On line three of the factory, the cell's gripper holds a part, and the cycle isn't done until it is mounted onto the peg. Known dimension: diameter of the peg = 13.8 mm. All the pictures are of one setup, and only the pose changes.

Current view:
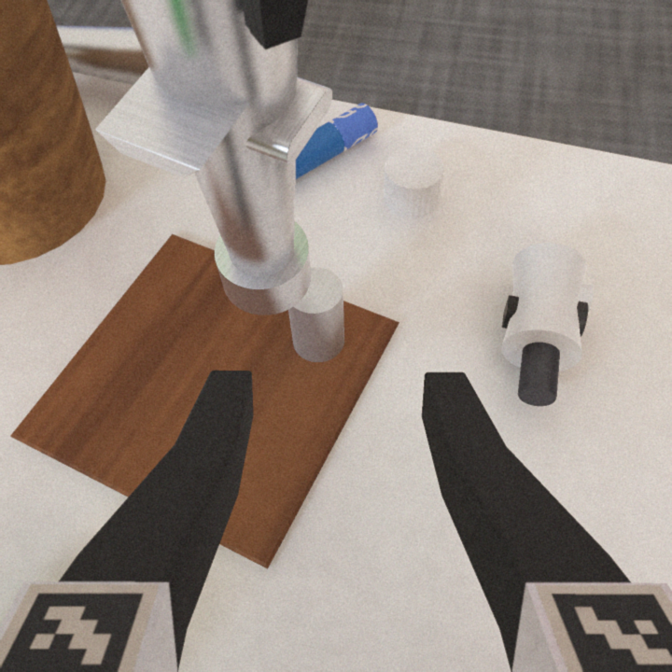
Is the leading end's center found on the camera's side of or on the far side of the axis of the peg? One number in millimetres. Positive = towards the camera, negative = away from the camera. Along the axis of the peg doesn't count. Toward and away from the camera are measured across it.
4
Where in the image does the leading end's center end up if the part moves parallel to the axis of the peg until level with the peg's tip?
(272, 308)

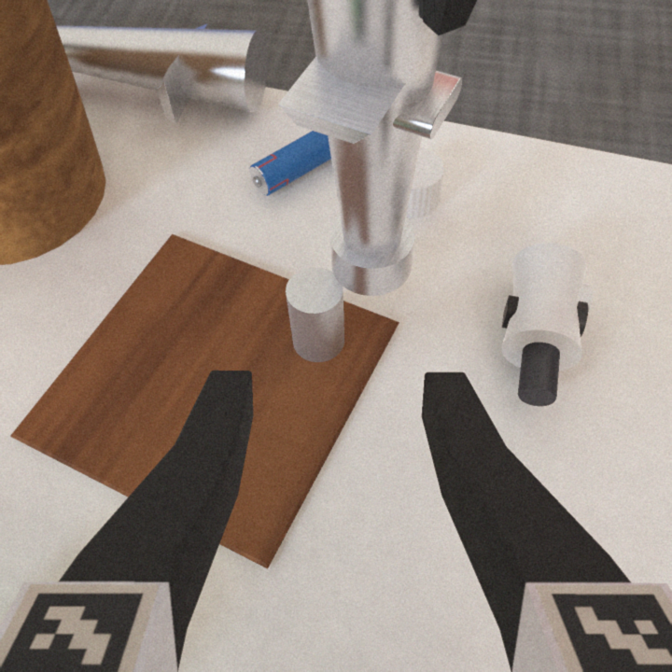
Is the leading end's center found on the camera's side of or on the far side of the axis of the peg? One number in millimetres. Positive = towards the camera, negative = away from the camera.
-7
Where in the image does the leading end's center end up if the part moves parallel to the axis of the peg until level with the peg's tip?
(371, 264)

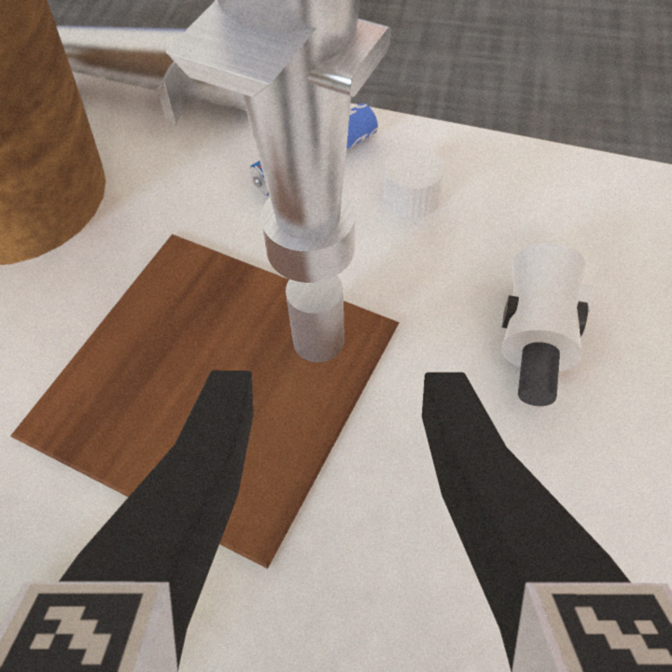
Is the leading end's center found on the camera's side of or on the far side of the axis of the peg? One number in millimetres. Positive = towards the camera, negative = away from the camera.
0
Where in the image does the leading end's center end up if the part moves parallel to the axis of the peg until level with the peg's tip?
(314, 289)

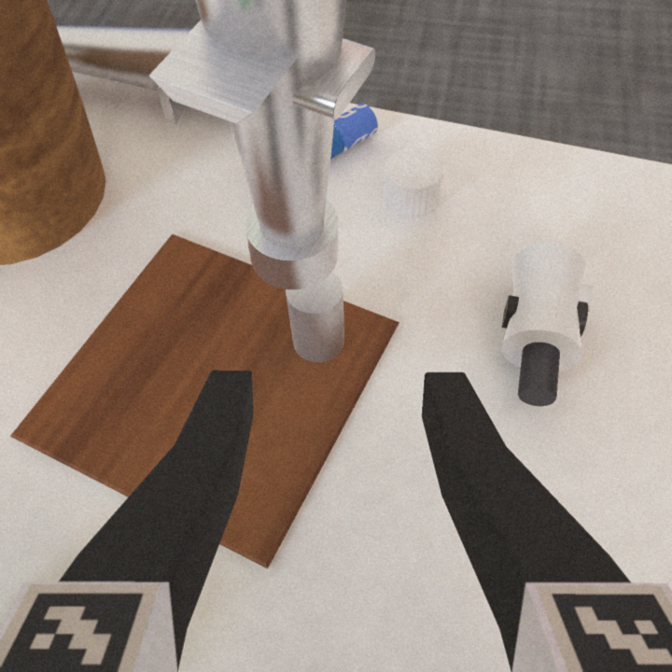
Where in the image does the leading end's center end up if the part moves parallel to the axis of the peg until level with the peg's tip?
(298, 291)

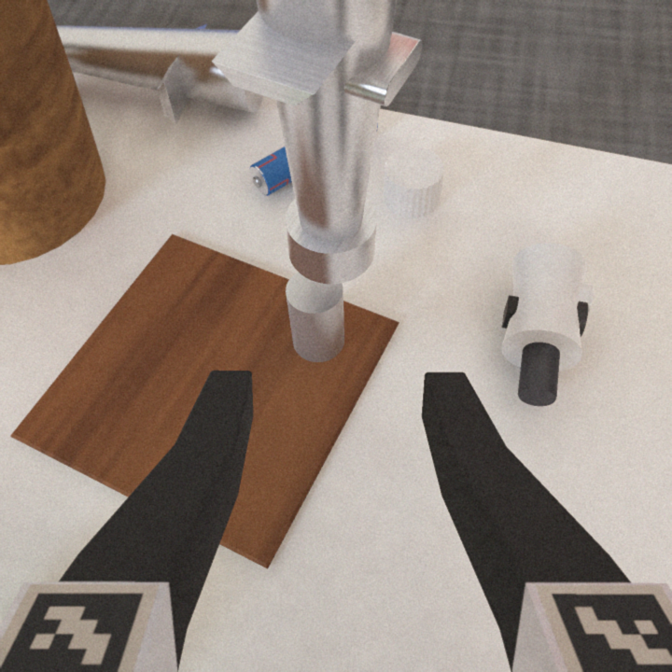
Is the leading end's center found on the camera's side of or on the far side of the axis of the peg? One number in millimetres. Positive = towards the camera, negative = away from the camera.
-2
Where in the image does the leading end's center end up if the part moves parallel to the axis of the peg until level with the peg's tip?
(333, 281)
